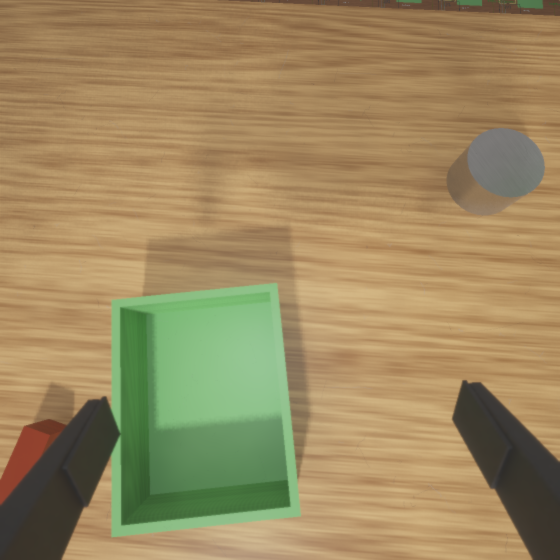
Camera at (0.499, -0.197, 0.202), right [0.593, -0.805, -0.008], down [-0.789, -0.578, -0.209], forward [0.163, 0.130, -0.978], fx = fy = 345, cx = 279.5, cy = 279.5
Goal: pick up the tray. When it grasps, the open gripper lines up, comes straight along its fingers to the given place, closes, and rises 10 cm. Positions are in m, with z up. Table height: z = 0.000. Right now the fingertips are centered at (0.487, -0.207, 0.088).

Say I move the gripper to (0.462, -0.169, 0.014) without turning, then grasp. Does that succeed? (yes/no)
yes
